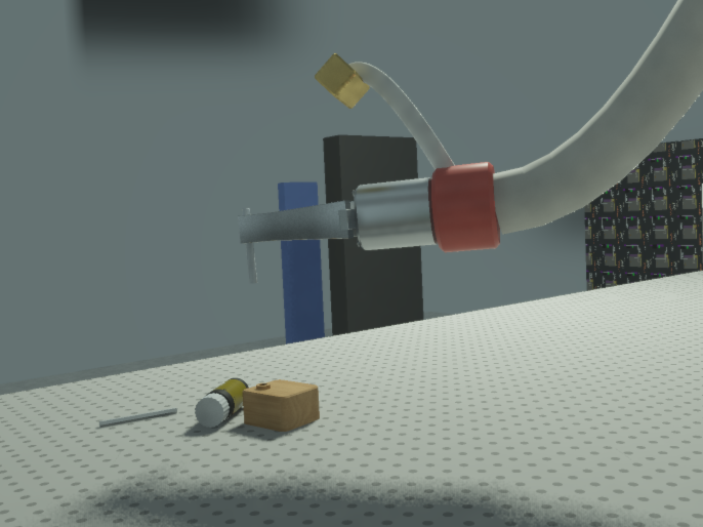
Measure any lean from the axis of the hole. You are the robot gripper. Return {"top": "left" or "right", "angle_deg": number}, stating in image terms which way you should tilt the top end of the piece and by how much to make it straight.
{"top": "right", "angle_deg": 3}
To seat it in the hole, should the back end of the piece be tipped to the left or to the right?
right
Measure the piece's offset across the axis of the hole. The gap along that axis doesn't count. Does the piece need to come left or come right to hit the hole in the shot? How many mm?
Right, 3.4 mm
